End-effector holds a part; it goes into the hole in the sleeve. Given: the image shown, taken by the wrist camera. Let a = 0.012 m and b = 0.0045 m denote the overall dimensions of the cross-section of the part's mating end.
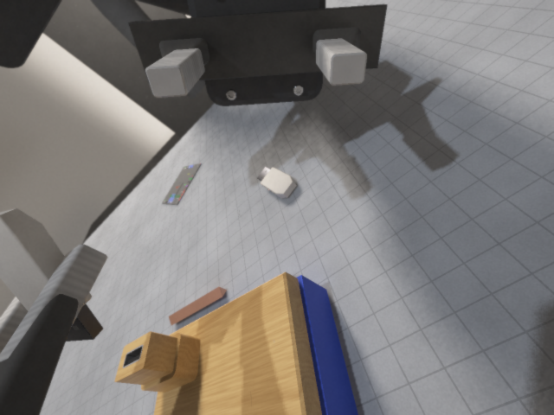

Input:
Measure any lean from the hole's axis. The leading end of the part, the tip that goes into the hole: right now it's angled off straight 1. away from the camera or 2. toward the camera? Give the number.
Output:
1
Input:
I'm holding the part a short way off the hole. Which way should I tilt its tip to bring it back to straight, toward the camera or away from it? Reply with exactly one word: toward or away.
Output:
toward
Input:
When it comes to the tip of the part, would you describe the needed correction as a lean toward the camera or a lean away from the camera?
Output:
Toward
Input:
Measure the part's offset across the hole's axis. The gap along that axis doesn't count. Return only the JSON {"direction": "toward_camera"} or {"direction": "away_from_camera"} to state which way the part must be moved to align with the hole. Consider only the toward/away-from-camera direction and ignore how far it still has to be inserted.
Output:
{"direction": "away_from_camera"}
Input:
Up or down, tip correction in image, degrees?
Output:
Up 31°
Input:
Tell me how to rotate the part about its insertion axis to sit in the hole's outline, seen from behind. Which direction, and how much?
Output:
Counterclockwise, 4 degrees
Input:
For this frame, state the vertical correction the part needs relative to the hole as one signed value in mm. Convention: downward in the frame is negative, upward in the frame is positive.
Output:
-3.9 mm
